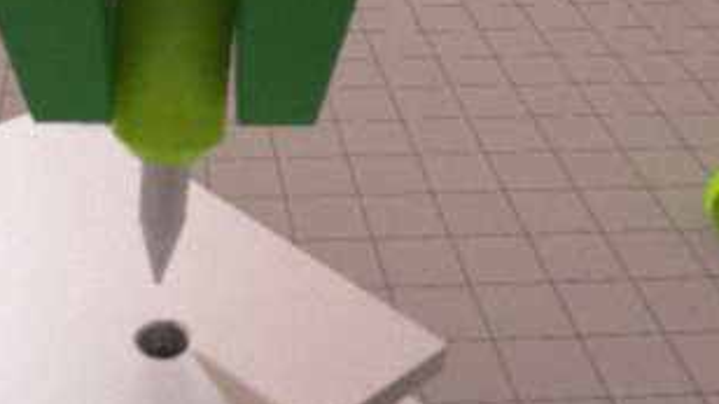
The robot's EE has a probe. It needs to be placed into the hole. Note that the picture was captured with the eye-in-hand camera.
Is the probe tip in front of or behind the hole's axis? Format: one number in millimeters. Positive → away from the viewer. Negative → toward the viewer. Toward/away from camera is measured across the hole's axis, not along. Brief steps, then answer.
Lower end at [157, 283], hole at [163, 339]
Gap along the axis ≈ 3.3 mm
Pushed straight in, it lands at [158, 311]
Its miss has a component of 27.8 px away from the viewer
Scale that way ≈ 6.91 px/mm
Offset = 27.8 / 6.91 = 4.0 mm
Answer: 4.0
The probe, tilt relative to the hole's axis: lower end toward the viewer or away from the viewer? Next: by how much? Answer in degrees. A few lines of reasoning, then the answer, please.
Lower end at [157, 283]
20 mm back along its center line: [171, 77]
If it were straight, that would be at [155, 96]
The difference has a component of 25.3 px away from the viewer
At about 5.49 px/mm, that's 25.3 / 5.49 = 4.6 mm
Its top leans asin(4.6 / 20) = 13° that way, so its lower end points toward the viewer
Answer: Toward, 13°
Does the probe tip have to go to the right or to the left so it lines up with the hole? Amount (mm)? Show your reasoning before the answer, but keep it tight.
Lower end at [157, 283], hole at [163, 339]
Gap along the axis ≈ 3.3 mm
Pushed straight in, it lands at [158, 311]
Its miss has a component of 5.4 px to the left
Scale that way ≈ 10.66 px/mm
Offset = 5.4 / 10.66 = 0.5 mm
Answer: Right, 0.5 mm
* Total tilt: 14°
